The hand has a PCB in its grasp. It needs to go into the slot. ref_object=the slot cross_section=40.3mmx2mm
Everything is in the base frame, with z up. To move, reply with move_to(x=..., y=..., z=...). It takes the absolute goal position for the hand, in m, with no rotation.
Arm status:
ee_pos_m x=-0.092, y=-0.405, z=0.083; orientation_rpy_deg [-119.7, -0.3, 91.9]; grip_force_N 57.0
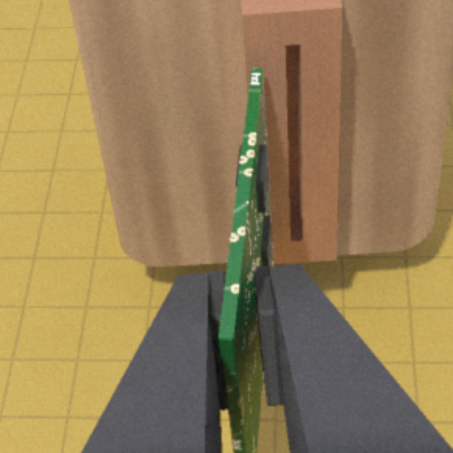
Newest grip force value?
57.0 N
